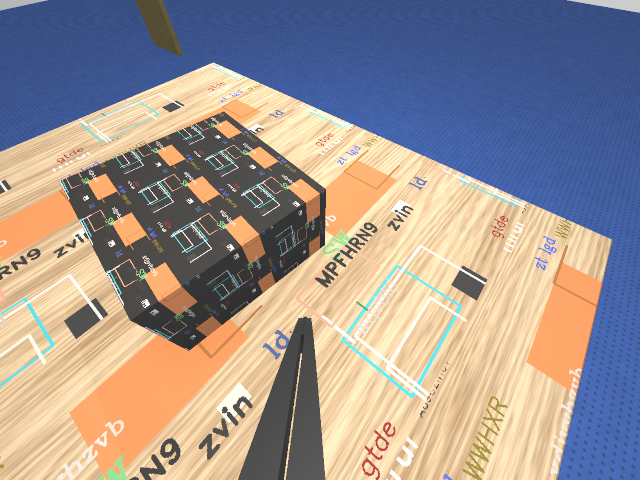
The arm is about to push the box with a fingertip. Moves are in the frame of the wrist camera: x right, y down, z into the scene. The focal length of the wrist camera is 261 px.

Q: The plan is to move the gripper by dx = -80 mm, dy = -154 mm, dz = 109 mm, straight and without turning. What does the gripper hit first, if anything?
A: The box

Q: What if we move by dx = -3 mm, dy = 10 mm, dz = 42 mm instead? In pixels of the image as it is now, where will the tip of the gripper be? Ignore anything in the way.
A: (304, 319)

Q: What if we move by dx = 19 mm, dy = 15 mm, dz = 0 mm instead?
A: (336, 349)

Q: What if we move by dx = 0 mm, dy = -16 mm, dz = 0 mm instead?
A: (305, 298)

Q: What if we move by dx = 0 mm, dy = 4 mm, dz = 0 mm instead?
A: (305, 331)

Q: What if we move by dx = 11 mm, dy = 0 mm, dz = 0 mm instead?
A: (323, 325)

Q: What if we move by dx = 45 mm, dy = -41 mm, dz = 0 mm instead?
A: (379, 256)

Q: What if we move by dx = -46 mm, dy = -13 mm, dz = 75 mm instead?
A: (258, 283)

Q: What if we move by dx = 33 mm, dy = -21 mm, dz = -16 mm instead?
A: (365, 295)
